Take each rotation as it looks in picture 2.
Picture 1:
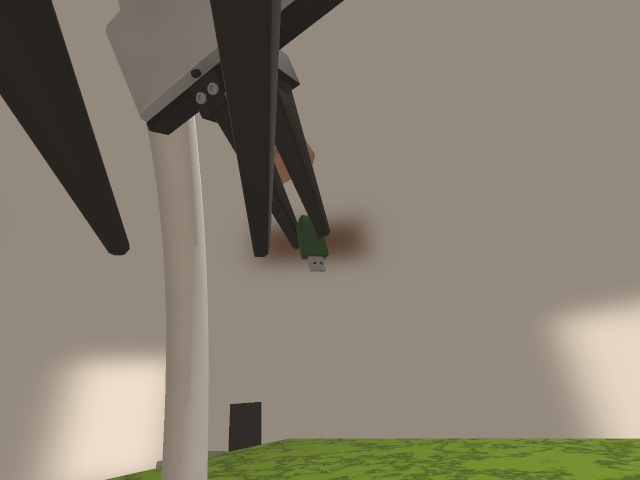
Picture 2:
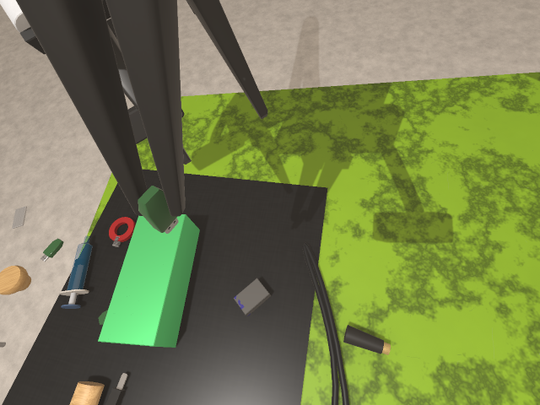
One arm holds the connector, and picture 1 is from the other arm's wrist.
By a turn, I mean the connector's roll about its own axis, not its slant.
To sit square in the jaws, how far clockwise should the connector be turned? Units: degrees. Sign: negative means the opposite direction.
-30
